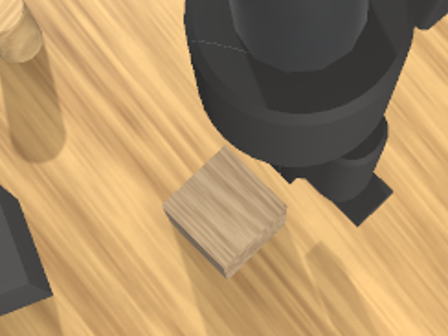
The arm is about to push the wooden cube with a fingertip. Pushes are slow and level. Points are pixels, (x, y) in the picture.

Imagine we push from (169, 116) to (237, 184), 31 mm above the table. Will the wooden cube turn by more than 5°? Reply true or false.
true
